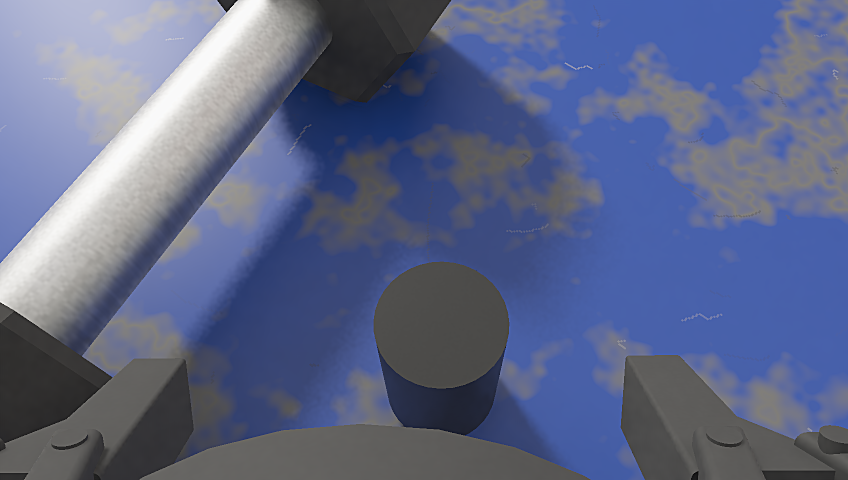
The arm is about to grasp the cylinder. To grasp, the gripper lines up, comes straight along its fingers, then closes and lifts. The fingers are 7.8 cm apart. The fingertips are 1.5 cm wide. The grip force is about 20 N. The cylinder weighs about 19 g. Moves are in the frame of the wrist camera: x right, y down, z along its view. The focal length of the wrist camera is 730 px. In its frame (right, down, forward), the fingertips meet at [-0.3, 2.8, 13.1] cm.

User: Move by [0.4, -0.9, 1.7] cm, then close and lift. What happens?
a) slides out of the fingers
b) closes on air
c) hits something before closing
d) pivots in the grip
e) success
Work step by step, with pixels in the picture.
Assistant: Open fingertips: [237, 332] and [622, 330]
Their height above the table: 3.0 cm
Way in: clear.
The fingers overlap it by 1.8 cm from their tips.
Width at the pads: 2.5 cm
Once gripped, the pads press on it head-on.
Weight: about 19 g
Center of mass: [441, 357]
The pads can hold that.
Answer: e

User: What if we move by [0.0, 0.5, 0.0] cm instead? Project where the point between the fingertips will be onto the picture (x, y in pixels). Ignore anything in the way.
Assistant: [405, 424]

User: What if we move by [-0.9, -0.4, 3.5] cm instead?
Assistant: [368, 346]

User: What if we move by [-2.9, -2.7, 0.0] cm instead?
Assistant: [241, 242]

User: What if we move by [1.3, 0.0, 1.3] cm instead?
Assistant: [471, 381]

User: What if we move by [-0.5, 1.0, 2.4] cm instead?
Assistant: [386, 418]

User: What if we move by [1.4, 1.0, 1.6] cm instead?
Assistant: [477, 426]
